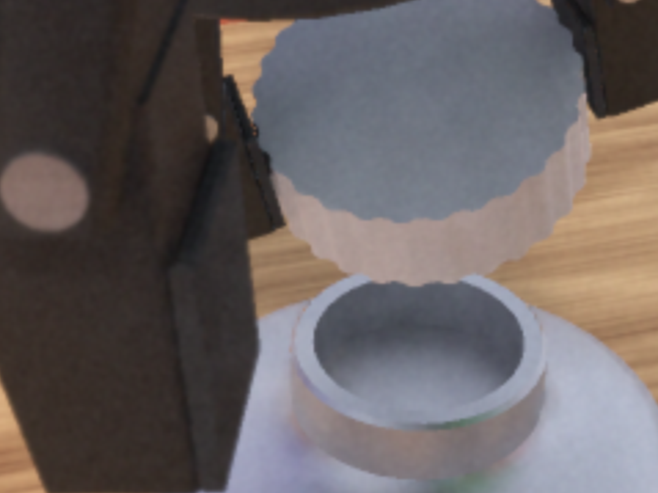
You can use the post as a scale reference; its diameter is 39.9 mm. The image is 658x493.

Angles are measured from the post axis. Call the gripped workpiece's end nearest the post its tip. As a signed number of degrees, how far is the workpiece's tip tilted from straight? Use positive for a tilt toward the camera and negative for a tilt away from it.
-17°
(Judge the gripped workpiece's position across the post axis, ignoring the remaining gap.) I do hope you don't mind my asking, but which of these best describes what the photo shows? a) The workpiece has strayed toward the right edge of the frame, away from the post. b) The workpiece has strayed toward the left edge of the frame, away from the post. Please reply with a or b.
a
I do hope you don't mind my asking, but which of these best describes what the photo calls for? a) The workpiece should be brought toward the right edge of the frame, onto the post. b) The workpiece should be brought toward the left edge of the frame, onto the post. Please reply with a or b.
b
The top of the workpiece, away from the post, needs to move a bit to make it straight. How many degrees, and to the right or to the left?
8° to the right
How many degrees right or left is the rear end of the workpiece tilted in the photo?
8° left.
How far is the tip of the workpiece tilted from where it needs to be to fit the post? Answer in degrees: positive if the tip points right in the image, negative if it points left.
+8°
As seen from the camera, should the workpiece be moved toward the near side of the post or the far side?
far
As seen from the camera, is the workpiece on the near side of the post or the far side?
near
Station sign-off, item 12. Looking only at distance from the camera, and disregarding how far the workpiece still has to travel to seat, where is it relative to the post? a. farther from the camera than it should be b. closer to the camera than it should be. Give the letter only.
b
